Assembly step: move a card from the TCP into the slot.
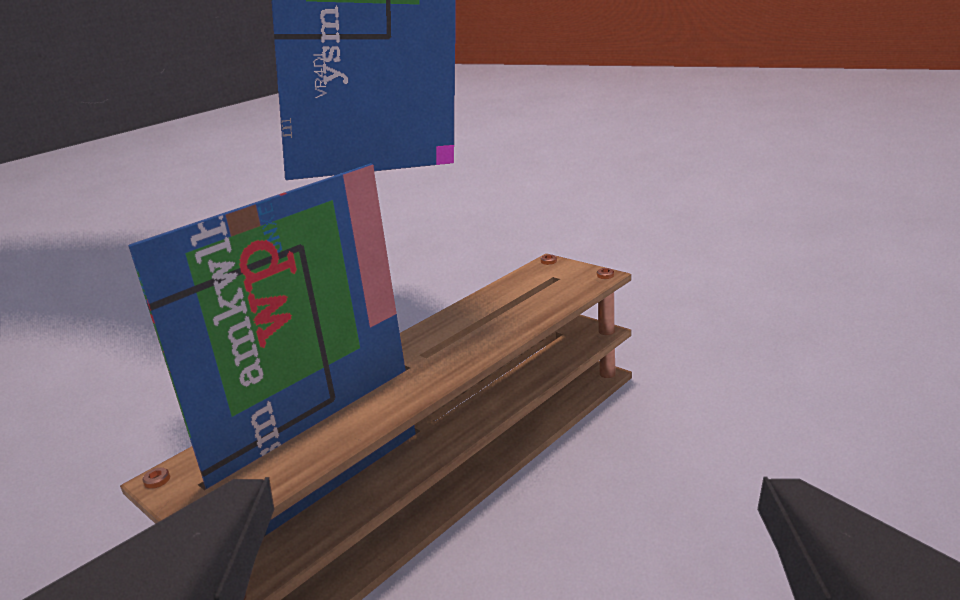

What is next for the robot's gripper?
Tilt the card's back end 6.9° to the left and 3.4° nearer to the camera, pivoting on its tip. Turn it 14.3° anticlockwise, as seen from its back end. Shift the card 29.0 mm to the right and 32.6 mm nearer to the camera. Then guide it straight in.
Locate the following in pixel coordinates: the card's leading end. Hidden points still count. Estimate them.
(374, 171)
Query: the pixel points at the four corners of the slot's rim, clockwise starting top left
(418, 355), (552, 277), (560, 279), (426, 358)
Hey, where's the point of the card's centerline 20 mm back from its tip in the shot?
(372, 101)
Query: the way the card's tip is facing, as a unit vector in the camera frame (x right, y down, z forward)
[-0.02, 0.93, 0.37]
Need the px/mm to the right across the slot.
3.6
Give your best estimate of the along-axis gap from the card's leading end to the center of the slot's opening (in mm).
35.3 mm
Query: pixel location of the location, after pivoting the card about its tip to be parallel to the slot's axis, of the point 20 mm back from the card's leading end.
(363, 102)
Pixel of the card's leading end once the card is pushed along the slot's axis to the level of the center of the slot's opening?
(391, 280)
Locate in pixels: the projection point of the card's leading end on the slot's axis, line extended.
(484, 191)
